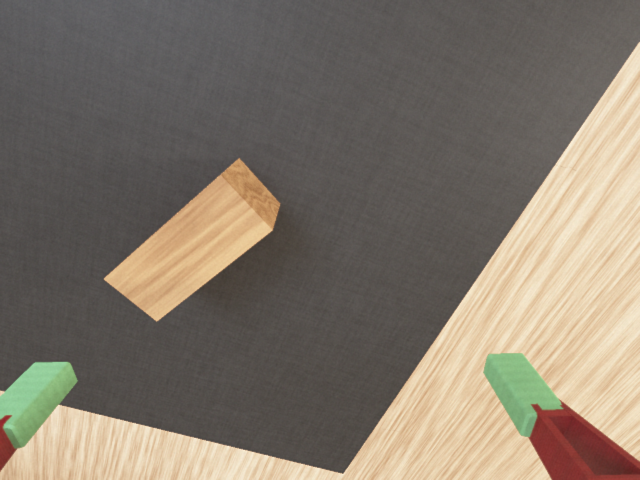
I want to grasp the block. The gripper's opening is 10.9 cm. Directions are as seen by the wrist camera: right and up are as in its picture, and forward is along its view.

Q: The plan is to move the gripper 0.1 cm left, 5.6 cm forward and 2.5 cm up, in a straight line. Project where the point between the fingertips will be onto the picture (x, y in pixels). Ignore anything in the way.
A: (293, 260)

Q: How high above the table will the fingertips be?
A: 1.0 cm

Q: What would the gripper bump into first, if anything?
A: The block

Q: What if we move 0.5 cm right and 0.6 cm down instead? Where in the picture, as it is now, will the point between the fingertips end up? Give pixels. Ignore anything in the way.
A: (298, 388)

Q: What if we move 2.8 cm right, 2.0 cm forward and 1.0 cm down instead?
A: (373, 376)
